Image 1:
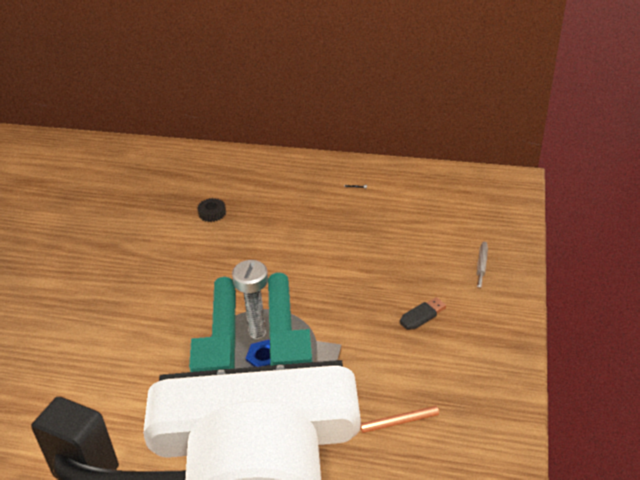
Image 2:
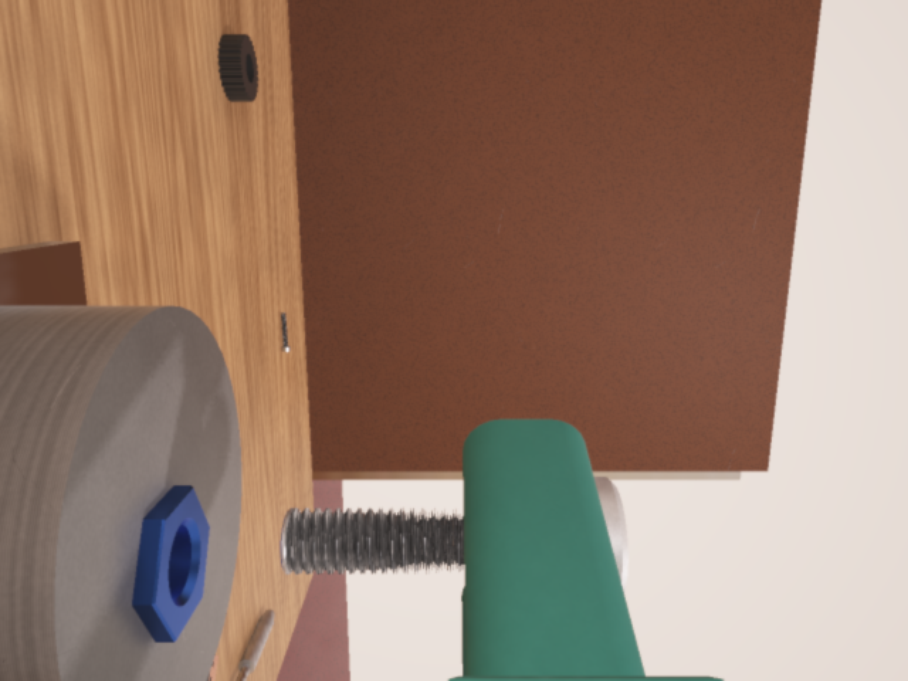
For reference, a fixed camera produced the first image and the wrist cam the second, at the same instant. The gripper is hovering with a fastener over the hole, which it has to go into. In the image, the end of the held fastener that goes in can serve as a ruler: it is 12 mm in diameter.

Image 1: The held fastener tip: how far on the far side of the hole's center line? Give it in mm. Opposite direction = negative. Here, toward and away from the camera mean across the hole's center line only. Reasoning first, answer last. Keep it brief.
Image 1: leading end at (257, 333), hole at (263, 352)
Image 2: leading end at (287, 540), hole at (185, 561)
Let g be the gap along the axis, d the offset away from image 1's camera, and s the offset to the right in image 1
s ≈ -2.5 mm
In image 1 it looks 14.1 mm out along the axis: 0.67 g + 0.74 d = 14.1
In image 2 it looks 16.9 mm out along the axis: 0.94 g + 0.21 d + 0.27 s = 16.9
Solving: g = 18.1 mm, d = 2.7 mm
Answer: +2.7
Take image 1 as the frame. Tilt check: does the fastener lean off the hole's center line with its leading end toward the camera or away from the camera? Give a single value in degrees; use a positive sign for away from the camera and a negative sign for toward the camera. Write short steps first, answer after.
If it were straight, the fastener would be seen about 44° from end-on
It's seen about 44° from end-on
Its rear end leans 44 - 44 = 0°
Answer: 0
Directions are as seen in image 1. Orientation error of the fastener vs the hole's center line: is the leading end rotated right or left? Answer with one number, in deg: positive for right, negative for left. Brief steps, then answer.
Leading end at (257, 333)
50 mm back along its center line: (250, 280)
If it were straight, that would be at (250, 280)
The difference has a component of 0.0 px right
At about 1.53 px/mm, that's 0.0 / 1.53 = 0.0 mm
Its rear end leans asin(0.0 / 50) = 0° that way
Answer: 0
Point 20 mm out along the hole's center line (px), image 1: (261, 333)
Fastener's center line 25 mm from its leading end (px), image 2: (426, 540)
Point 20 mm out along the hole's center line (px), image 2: (297, 561)
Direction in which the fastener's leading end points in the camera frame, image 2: [-1.00, 0.00, 0.00]
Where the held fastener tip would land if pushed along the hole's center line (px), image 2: (186, 540)
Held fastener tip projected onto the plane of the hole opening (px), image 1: (259, 350)
